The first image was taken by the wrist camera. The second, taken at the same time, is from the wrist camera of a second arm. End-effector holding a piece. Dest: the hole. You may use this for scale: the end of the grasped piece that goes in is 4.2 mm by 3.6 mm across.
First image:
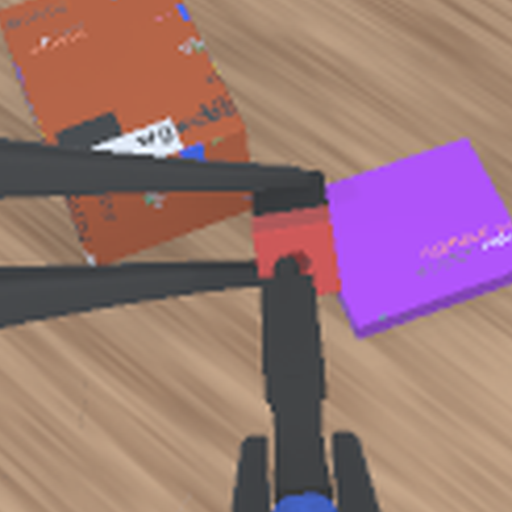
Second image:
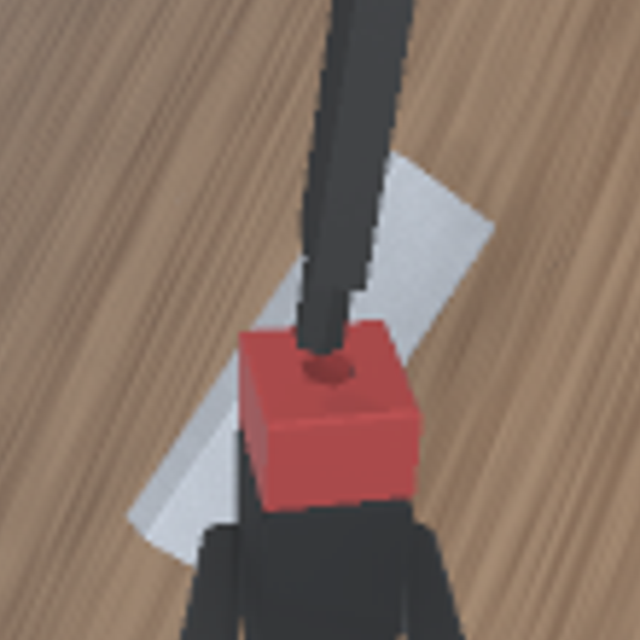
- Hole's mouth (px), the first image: (297, 263)
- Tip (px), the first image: (286, 266)
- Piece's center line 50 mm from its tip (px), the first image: (298, 436)
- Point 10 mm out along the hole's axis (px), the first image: (299, 286)
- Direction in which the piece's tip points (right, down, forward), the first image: [0.01, -0.50, 0.86]
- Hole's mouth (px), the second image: (328, 369)
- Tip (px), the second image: (318, 341)
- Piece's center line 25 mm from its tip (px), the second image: (363, 54)
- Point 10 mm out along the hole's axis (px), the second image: (334, 264)
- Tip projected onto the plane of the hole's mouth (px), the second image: (315, 383)
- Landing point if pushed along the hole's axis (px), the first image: (285, 257)

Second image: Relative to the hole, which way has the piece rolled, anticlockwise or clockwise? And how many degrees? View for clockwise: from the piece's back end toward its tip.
Hard to tell from this view: somewhere between 18° clockwise and 20° anticlockwise. A closer look or another angle would help.

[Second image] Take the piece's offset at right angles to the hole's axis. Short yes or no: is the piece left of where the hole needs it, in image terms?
Yes

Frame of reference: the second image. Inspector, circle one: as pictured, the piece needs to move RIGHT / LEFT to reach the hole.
Right

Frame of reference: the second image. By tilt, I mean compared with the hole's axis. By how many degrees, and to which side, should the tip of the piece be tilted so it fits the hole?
5° to the right

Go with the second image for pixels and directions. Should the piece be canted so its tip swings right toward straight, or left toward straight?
Right

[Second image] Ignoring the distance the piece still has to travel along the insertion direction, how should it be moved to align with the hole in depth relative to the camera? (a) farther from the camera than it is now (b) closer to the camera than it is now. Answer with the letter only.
a

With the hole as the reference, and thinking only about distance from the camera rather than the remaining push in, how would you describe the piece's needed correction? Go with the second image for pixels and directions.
Further from the camera

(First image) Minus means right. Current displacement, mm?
2 mm
